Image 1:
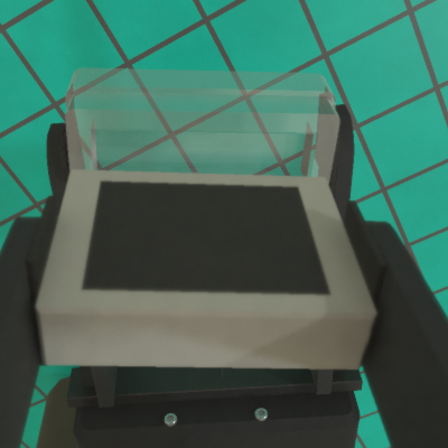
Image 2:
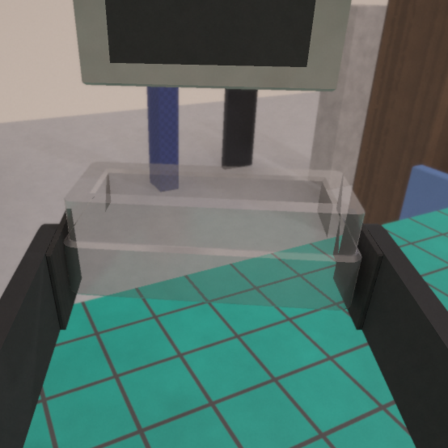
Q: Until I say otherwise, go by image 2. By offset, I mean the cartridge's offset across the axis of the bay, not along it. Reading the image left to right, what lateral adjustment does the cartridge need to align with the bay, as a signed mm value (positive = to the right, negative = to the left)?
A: +2.0 mm

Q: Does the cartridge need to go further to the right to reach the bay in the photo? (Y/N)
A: Y

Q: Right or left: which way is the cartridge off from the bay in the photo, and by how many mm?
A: Left, 2.0 mm

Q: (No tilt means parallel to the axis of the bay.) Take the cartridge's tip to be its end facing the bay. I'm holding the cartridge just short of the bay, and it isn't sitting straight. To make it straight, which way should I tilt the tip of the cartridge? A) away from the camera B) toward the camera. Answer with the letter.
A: B

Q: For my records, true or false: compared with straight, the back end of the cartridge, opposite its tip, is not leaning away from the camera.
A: True

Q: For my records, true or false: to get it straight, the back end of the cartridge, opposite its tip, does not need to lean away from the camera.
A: False

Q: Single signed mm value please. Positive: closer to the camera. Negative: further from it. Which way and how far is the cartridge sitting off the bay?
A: -3.2

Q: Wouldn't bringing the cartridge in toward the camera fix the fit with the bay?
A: Yes

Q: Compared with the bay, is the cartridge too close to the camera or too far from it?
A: Too far
